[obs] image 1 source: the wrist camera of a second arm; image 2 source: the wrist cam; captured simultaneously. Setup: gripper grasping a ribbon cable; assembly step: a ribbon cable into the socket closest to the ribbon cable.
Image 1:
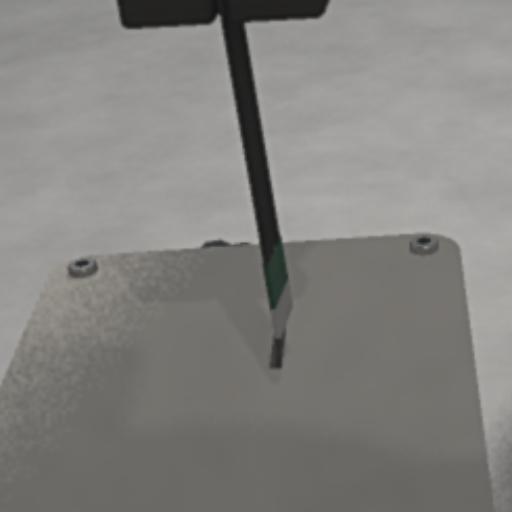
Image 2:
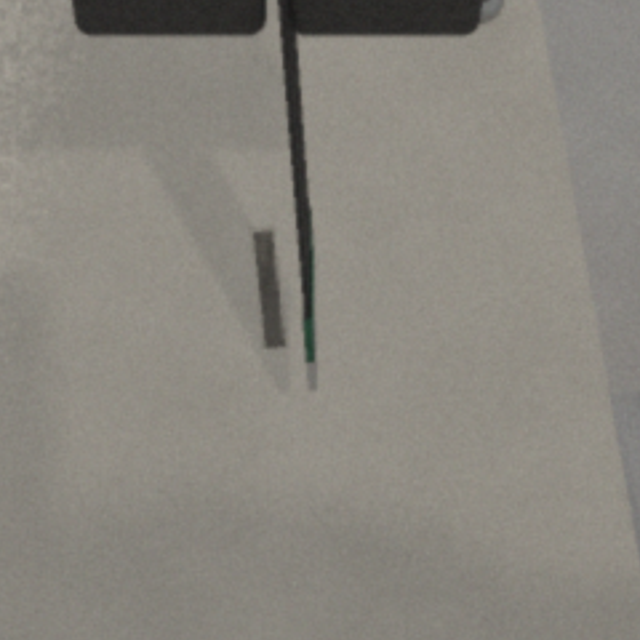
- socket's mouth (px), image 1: [277, 346]
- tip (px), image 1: [284, 322]
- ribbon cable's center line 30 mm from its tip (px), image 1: [245, 92]
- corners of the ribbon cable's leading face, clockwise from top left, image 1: [288, 306], [293, 306], [280, 338], [275, 339]
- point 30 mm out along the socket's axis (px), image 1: [252, 143]
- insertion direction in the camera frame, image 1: [0.08, 0.85, 0.52]
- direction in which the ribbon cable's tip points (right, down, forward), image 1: [0.14, 0.89, 0.43]
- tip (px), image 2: [312, 334]
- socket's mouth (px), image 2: [269, 286]
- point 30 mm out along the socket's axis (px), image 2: [272, 82]
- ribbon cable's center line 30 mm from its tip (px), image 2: [293, 83]
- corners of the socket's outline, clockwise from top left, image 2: [253, 230], [272, 228], [285, 345], [265, 346]
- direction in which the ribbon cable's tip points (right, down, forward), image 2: [0.06, 0.47, 0.88]
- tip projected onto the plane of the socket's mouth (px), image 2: [309, 383]
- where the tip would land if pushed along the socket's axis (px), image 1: [291, 381]
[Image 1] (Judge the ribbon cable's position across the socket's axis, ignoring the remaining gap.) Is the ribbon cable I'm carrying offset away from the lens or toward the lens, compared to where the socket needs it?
It's offset toward the lens.
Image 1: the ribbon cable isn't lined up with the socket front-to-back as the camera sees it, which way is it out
forward, toward the camera
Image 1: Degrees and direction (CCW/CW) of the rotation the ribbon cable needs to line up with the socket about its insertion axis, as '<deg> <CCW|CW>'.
5.7 CCW
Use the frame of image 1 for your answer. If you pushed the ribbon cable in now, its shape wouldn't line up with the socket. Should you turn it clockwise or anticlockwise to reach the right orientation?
Turn it anticlockwise.
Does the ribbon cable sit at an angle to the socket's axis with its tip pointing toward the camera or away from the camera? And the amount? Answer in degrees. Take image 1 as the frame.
toward, 6.3 deg
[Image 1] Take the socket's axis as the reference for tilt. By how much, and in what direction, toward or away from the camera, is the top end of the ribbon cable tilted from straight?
6.3° away from the camera
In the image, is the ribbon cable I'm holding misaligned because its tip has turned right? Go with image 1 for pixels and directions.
Yes
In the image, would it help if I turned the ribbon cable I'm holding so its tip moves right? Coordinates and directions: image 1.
No
